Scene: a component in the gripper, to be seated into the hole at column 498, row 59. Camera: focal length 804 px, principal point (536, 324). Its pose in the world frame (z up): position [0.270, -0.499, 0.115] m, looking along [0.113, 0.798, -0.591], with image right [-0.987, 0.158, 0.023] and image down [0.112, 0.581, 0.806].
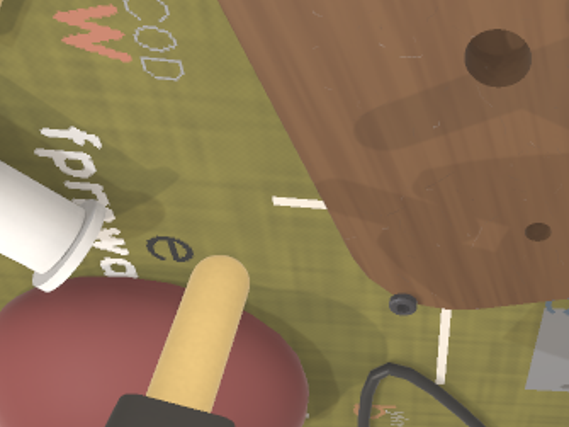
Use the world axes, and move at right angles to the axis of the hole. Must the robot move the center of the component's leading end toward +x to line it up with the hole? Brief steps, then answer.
Move to the right ≈ 33.1 mm, along [-0.90, 0.43, 0.00]
Move away from the viewer ≈ -31.2 mm, along [0.43, 0.90, 0.00]
x: 33.1 × -0.9 + -31.2 × 0.43 = -43.2 mm
=> no

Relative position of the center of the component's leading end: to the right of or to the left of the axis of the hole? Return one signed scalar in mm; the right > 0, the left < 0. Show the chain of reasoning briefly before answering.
Tip at (227, 262), hole at (498, 59)
Gap along the axis ≈ 19.0 mm
Pushed straight in, it lands at (251, 172)
Its miss has a component of 225.6 px to the left
Scale that way ≈ 6.82 px/mm
Offset = 225.6 / 6.82 = 33.1 mm
=> -33.1

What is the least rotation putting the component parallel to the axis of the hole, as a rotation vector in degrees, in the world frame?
[-2, -2, 0]

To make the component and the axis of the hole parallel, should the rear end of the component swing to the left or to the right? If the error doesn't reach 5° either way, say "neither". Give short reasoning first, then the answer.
Tip at (227, 262)
20 mm back along its center line: (188, 375)
If it were straight, that would be at (196, 377)
The difference has a component of 8.0 px to the left
At about 8.1 px/mm, that's 8.0 / 8.1 = 1.0 mm
Its rear end leans asin(1.0 / 20) = 3° that way, so its tip points to the right
=> neither

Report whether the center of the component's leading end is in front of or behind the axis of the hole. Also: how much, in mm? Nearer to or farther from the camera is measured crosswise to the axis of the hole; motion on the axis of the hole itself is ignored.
behind, 31.2 mm
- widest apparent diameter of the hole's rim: 68 px
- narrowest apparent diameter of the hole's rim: 58 px
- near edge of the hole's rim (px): (506, 30)
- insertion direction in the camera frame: [-0.02, -0.81, 0.59]
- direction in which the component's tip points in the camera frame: [0.02, -0.79, 0.61]
